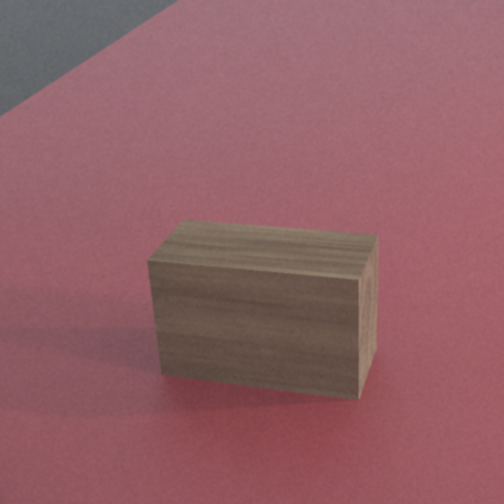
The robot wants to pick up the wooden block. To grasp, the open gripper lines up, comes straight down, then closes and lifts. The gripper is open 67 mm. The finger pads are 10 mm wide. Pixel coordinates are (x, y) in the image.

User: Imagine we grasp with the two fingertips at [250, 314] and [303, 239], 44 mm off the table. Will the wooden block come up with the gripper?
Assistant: Yes.
